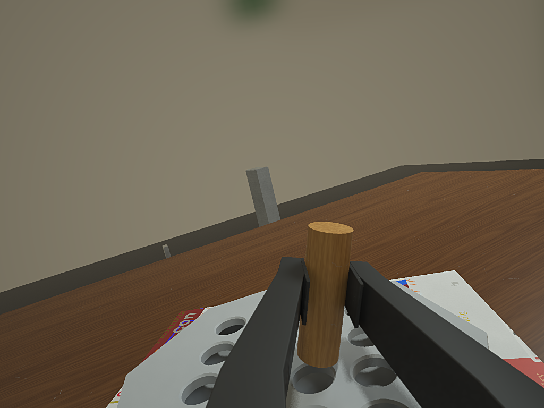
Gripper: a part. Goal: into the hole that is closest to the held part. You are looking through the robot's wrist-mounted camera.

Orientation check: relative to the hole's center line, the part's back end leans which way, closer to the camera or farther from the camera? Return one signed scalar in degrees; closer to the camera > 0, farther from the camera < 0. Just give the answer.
1
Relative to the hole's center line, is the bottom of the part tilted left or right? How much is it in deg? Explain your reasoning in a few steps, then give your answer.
Bottom at [317, 354]
50 mm back along its center line: [329, 236]
If it were straight, that would be at [291, 239]
The difference has a component of 37.9 px right
At about 2.62 px/mm, that's 37.9 / 2.62 = 14.5 mm
Its back end leans asin(14.5 / 50) = 17° that way, so its bottom points left
Final answer: 17° left
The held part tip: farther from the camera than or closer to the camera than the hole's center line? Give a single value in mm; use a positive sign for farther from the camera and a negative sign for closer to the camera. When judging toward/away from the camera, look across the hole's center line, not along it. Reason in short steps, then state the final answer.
Bottom at [317, 354], hole at [312, 376]
Gap along the axis ≈ 8.2 mm
Pushed straight in, it lands at [321, 371]
Its miss has a component of 2.7 px farther from the camera
Scale that way ≈ 1.66 px/mm
Offset = 2.7 / 1.66 = 1.6 mm
Final answer: 1.6
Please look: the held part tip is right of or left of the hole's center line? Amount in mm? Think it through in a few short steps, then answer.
Bottom at [317, 354], hole at [312, 376]
Gap along the axis ≈ 8.2 mm
Pushed straight in, it lands at [321, 371]
Its miss has a component of 9.9 px right
Scale that way ≈ 2.43 px/mm
Offset = 9.9 / 2.43 = 4.1 mm
Final answer: 4.1 mm right
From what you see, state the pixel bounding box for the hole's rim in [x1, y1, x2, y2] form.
[291, 362, 333, 392]
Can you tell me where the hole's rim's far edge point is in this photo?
[309, 362]
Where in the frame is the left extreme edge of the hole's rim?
[291, 380]
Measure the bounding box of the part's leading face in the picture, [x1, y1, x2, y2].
[296, 341, 338, 367]
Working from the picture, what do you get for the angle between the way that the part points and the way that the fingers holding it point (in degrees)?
90
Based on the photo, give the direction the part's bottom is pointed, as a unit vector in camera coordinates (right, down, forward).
[-0.07, 0.98, 0.19]
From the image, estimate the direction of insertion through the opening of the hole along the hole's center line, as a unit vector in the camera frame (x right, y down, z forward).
[0.23, 0.96, 0.17]
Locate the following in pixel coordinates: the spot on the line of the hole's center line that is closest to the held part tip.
[308, 358]
